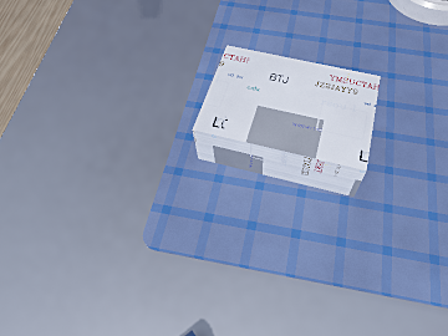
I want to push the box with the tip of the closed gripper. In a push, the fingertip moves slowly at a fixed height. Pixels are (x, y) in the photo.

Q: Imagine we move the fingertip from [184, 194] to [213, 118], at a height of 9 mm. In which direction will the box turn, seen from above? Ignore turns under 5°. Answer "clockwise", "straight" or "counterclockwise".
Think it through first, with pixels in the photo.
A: In the photo, it goes mostly up.
The center of mass is at [287, 118]. Projected to the push's height, it's at [286, 126].
The push's line passes left of the center of mass.
Pushing up, left of the center of mass, turns it clockwise.
Answer: clockwise
